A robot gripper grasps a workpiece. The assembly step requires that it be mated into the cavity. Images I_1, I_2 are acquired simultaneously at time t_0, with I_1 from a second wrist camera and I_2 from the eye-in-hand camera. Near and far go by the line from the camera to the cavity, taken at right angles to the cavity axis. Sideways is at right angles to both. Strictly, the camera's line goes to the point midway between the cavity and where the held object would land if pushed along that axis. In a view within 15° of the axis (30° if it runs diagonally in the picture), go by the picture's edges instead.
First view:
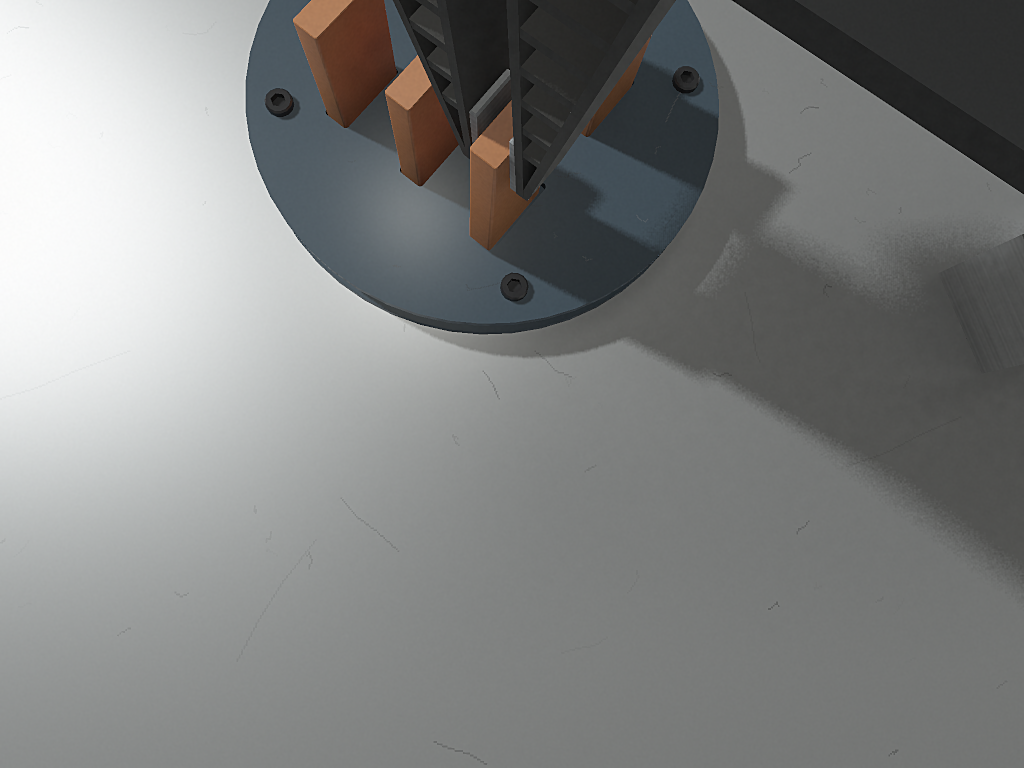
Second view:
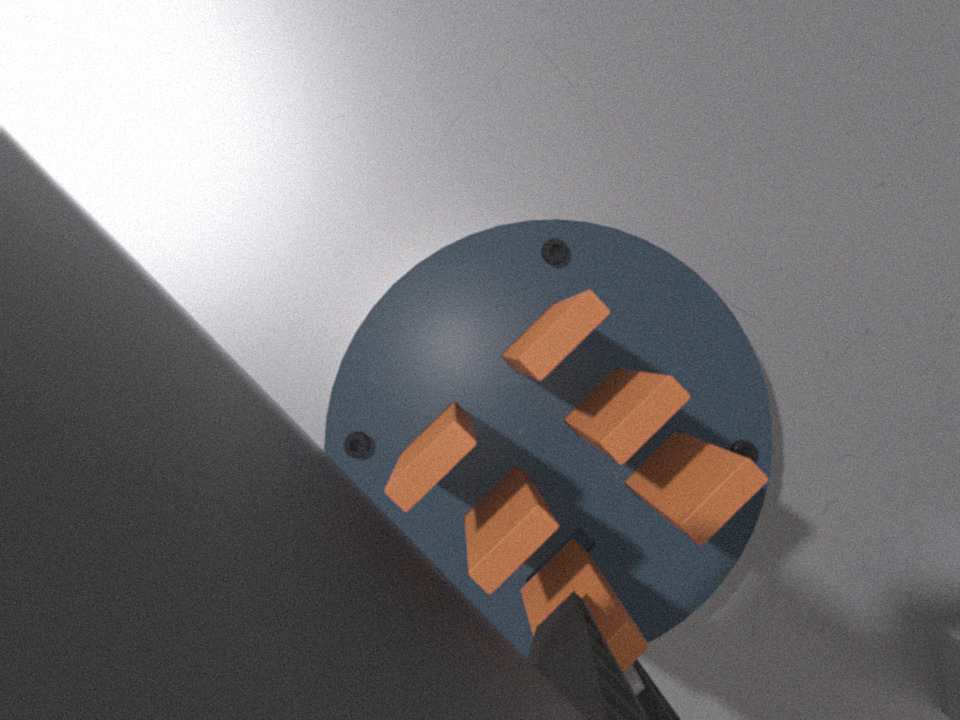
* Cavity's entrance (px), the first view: [510, 207]
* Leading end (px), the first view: [504, 213]
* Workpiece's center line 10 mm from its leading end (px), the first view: [506, 194]
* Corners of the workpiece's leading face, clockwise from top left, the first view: [519, 176], [539, 192], [489, 251], [468, 235]
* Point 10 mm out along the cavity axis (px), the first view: [513, 188]
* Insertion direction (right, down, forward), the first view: [-0.06, 0.15, 0.99]
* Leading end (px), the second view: [554, 572]
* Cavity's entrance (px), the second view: [560, 562]
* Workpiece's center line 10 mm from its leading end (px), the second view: [563, 591]
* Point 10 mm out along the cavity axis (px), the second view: [569, 580]
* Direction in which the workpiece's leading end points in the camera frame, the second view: [-0.06, -0.04, 1.00]
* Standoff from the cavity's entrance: 1.3 mm
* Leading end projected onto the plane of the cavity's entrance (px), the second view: [553, 569]
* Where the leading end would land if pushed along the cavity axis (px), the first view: [504, 215]

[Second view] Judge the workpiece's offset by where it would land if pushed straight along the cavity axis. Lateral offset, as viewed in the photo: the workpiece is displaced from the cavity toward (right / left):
Left

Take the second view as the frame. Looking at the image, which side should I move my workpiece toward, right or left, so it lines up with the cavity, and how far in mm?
Right, 2.3 mm

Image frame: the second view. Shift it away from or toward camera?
Toward

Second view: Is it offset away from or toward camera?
Away

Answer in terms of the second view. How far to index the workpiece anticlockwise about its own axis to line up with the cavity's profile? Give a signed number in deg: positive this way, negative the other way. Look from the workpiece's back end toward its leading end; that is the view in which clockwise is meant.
0

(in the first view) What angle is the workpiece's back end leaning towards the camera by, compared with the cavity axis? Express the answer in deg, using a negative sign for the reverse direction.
0
